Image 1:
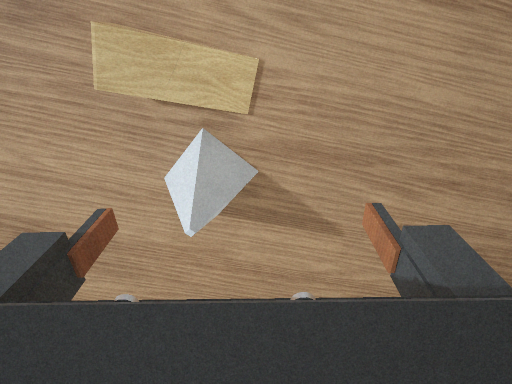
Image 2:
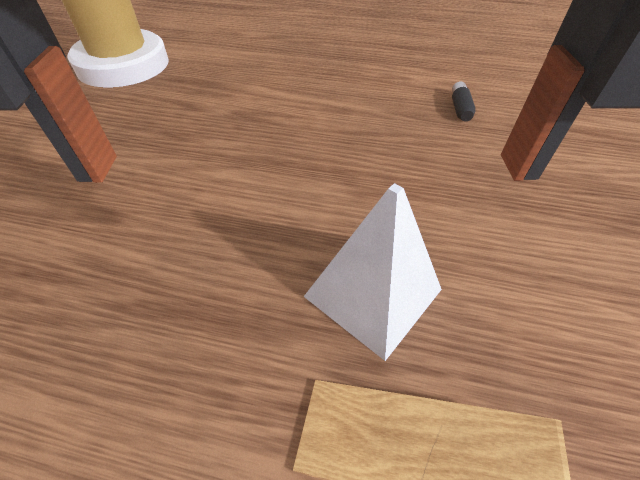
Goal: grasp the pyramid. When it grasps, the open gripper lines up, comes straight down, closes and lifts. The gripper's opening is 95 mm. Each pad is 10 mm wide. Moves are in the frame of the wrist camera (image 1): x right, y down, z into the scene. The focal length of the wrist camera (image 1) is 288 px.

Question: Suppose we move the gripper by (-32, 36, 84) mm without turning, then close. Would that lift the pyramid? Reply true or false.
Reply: false
